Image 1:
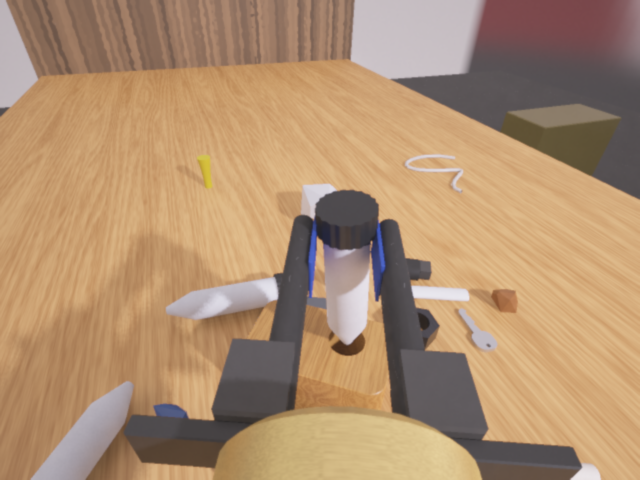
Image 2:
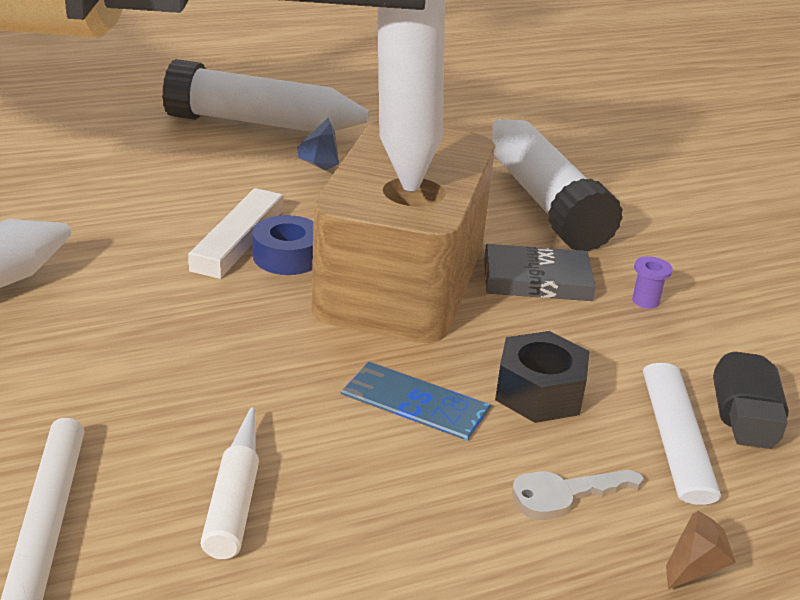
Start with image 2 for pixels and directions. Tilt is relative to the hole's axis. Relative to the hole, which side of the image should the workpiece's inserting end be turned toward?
Left
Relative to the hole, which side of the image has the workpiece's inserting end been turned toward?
Right
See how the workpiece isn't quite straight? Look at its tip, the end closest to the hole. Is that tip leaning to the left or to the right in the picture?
Right
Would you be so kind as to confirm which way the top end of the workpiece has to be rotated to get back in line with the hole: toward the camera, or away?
Toward
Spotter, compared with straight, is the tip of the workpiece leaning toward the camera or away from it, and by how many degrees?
Toward the camera, 4°
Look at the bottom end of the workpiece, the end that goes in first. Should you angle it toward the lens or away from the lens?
away
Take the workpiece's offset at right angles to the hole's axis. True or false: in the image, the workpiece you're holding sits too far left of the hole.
True
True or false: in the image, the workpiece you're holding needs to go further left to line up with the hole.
False
